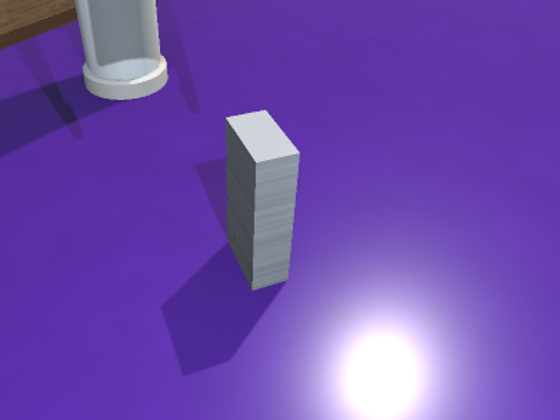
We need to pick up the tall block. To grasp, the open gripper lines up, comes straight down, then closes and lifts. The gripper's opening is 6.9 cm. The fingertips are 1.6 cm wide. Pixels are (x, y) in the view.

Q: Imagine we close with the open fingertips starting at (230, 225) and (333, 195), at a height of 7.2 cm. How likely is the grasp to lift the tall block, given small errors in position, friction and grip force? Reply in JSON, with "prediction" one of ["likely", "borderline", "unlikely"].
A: {"prediction": "borderline"}
